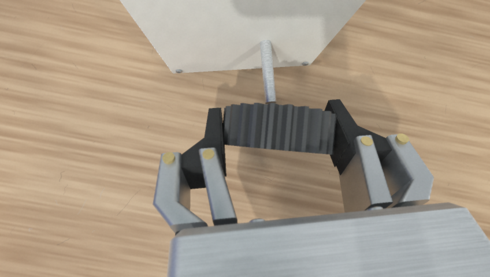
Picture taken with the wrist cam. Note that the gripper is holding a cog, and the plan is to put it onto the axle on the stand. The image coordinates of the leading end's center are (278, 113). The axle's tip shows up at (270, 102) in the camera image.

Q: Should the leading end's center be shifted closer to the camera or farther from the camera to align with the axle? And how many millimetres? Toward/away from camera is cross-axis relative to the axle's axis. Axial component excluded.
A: Unclear from this view: probably between 3.0 mm closer and 8.0 mm farther. I'd look again from closer, or from another side.

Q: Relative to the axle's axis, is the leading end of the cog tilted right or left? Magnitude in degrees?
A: Right, 10 deg

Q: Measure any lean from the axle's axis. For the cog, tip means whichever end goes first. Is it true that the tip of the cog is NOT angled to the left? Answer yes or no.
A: yes

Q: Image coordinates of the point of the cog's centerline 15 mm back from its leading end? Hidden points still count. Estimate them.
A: (275, 144)

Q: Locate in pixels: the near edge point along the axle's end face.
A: (270, 101)

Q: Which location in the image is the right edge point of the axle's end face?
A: (276, 102)

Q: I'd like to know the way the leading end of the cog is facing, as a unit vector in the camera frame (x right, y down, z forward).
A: [0.09, -1.00, 0.03]

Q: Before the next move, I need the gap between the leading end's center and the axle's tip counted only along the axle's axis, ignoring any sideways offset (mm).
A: 7.0 mm

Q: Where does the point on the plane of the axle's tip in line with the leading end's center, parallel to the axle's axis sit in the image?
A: (277, 99)
